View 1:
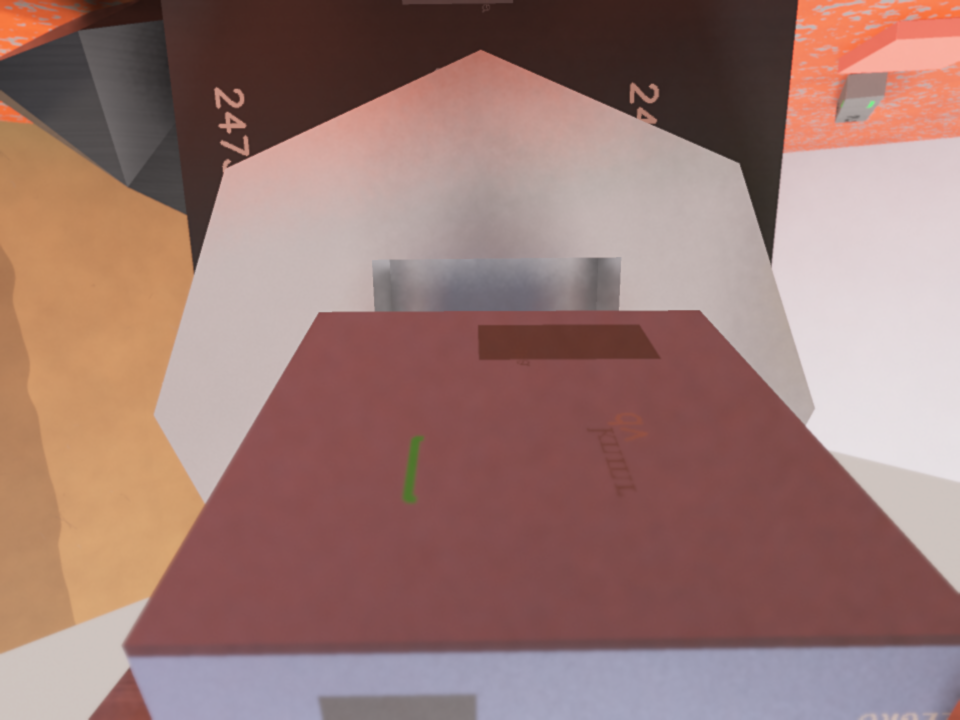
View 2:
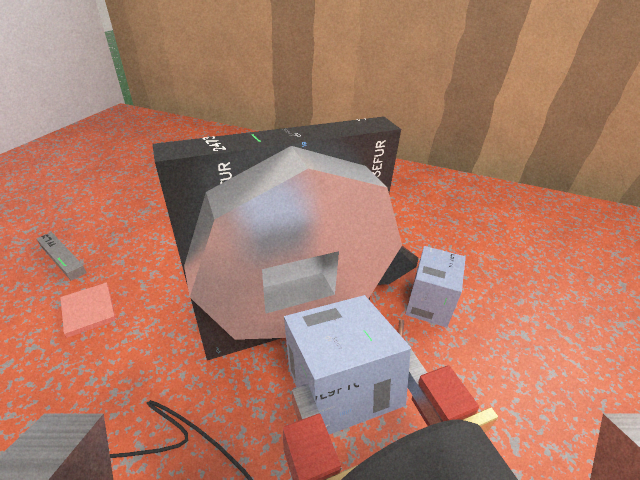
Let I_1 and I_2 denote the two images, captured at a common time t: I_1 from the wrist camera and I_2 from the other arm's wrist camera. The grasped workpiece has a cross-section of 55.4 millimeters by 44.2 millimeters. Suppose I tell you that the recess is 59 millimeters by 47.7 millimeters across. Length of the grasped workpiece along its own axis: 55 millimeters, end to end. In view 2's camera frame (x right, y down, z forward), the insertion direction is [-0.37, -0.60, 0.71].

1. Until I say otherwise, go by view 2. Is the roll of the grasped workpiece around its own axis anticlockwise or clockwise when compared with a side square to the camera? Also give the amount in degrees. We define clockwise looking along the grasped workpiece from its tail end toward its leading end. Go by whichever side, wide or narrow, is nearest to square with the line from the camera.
clockwise, 23°
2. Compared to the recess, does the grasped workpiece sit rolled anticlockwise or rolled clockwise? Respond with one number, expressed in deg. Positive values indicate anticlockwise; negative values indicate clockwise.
-1
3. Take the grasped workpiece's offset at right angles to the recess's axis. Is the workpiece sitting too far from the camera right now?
No
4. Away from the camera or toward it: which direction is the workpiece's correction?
Away from the camera.
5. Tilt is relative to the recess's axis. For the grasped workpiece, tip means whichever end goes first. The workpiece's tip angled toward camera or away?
away
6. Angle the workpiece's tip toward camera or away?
toward
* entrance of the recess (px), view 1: (496, 357)
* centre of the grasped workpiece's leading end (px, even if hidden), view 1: (506, 435)
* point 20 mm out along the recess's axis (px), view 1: (499, 377)
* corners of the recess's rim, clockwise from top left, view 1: (371, 259), (621, 257), (613, 447), (381, 449)
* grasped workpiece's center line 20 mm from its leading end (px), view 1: (515, 521)
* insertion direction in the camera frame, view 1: [0.00, -0.23, 0.97]
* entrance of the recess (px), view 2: (301, 283)
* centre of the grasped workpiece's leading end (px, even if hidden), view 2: (326, 332)
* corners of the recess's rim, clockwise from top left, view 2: (261, 269), (339, 251), (334, 294), (265, 313)
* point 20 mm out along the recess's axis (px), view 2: (310, 301)
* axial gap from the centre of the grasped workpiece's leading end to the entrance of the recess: 49.8 mm
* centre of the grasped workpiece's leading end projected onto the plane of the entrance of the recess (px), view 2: (301, 281)
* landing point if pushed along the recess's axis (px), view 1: (497, 364)
